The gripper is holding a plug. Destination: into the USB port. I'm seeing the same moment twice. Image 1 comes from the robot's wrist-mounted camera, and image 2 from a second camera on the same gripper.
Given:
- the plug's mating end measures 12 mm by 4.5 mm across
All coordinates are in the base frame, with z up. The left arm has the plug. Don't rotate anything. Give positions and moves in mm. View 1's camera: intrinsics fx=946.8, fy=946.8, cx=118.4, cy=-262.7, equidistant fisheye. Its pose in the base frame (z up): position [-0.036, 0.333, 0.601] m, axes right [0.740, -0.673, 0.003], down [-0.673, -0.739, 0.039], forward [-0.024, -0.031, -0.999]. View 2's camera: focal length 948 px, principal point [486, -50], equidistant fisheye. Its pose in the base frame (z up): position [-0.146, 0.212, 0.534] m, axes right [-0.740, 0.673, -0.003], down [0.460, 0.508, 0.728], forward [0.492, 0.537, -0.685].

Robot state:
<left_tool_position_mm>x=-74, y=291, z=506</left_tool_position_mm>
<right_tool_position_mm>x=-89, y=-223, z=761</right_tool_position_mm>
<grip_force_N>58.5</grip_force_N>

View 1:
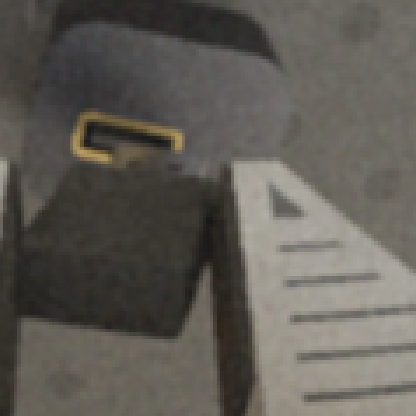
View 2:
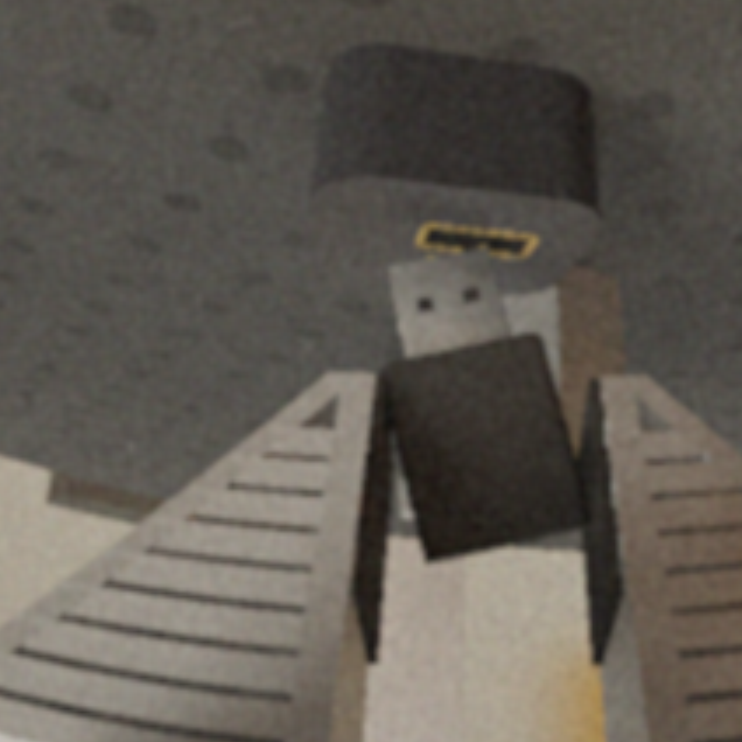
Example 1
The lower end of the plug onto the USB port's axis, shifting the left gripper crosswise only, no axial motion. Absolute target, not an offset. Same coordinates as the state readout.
x=-76, y=295, z=506

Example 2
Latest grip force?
58.5 N

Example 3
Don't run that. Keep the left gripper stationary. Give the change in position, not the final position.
x=0, y=0, z=0
